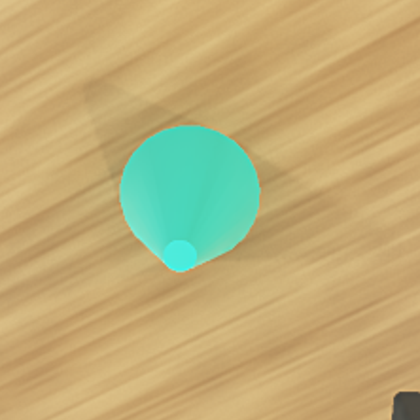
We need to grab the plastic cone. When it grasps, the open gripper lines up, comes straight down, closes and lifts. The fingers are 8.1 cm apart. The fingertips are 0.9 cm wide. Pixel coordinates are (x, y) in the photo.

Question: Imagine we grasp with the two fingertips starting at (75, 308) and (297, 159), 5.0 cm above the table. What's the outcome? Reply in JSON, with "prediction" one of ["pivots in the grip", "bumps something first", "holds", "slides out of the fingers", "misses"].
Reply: {"prediction": "holds"}
